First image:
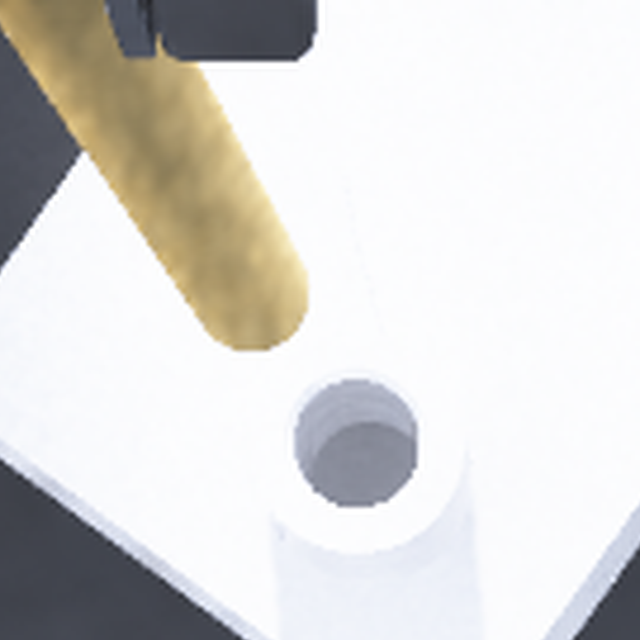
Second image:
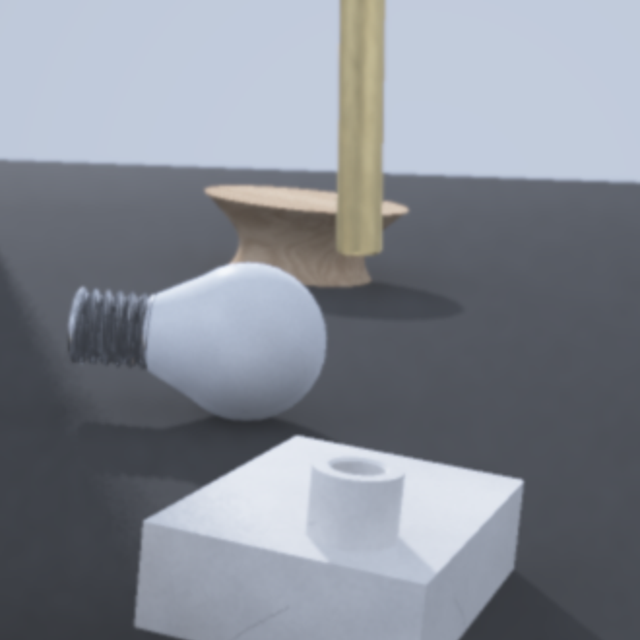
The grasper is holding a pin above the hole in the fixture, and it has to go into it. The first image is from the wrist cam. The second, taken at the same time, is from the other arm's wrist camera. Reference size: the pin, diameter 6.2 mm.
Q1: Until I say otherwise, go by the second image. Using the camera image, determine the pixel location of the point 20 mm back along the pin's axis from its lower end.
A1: (361, 105)
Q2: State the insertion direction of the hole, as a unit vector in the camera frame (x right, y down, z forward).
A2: [-0.10, 0.99, 0.11]
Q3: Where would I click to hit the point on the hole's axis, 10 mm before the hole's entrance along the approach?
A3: (365, 395)
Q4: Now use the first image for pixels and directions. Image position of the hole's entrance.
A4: (356, 442)
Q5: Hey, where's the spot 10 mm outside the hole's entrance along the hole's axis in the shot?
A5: (342, 402)
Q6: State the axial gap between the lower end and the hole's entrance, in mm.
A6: 29.6
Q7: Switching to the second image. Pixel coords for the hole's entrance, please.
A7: (358, 466)
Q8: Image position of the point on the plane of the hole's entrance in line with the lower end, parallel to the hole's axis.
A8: (337, 464)
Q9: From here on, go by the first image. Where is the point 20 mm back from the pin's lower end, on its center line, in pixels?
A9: (167, 151)
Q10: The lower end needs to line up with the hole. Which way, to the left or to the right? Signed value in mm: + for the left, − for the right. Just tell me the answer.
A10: -2.8
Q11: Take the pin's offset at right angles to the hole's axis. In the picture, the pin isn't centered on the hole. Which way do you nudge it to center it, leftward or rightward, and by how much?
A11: Rightward, 2.8 mm
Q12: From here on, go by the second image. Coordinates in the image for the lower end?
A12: (359, 253)
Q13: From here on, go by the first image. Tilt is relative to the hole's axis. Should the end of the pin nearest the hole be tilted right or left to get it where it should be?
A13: left
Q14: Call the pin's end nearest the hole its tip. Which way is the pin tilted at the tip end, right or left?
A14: Right
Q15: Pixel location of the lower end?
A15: (253, 295)
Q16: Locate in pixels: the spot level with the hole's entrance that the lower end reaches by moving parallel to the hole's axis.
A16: (308, 430)
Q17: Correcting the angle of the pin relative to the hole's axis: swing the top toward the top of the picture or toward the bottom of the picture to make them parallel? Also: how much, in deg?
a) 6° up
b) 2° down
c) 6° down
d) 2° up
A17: b
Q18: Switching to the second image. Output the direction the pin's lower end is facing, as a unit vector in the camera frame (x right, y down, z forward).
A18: [-0.02, 1.00, 0.09]
